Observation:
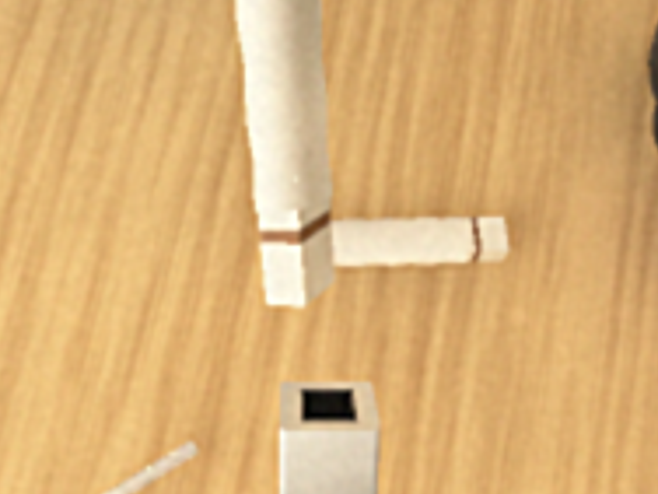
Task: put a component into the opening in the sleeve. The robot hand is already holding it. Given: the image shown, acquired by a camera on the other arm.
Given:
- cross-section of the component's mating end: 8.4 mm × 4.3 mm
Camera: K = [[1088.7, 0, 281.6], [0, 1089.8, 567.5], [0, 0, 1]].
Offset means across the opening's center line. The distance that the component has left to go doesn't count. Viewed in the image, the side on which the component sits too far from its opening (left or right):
Left

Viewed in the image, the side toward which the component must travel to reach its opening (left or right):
Right

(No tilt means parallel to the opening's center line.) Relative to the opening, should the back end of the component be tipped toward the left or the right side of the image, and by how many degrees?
Toward the right side, 4.8 degrees

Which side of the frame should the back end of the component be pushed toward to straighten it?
Right

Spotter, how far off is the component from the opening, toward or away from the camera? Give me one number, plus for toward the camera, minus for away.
+4.0 mm

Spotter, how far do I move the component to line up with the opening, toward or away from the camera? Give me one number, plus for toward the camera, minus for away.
-4.0 mm

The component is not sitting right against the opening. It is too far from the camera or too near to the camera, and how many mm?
Too near to the camera, by 4.0 mm.
